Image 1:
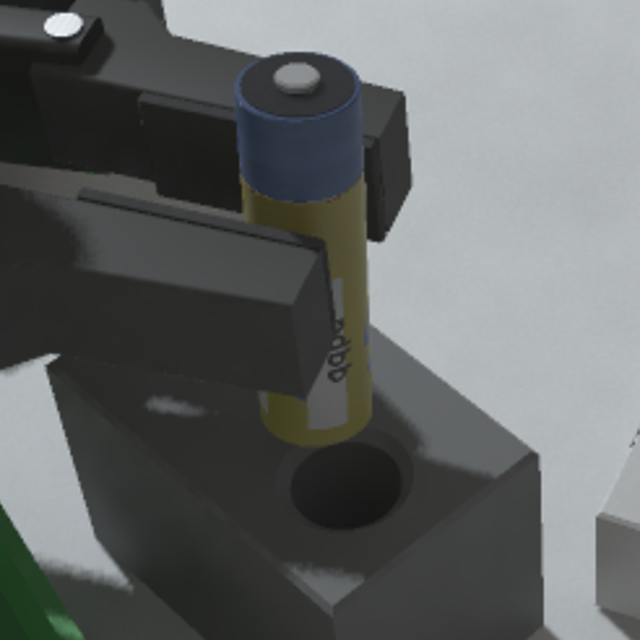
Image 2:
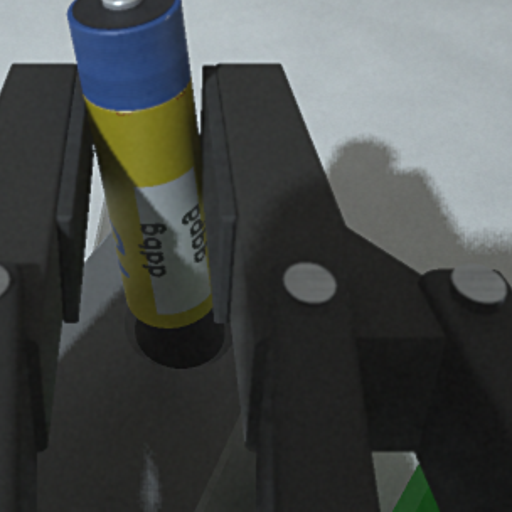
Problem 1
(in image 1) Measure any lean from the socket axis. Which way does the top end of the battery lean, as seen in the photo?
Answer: Right

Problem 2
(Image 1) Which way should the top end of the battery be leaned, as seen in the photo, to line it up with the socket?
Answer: Left

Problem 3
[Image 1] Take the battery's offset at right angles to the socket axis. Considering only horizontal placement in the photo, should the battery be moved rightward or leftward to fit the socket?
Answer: It should be moved rightward.

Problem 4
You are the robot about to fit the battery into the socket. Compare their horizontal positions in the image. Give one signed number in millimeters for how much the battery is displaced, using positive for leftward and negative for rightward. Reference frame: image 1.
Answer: +2.4 mm

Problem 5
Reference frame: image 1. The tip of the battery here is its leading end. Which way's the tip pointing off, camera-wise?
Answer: Toward the camera.

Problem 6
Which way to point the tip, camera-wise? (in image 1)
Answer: Away from the camera.

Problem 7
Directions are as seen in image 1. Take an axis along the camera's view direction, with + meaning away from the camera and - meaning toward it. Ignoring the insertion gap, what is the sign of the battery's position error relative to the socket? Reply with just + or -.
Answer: +

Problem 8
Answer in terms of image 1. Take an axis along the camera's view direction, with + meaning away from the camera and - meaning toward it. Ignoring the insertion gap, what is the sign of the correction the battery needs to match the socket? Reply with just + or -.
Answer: -
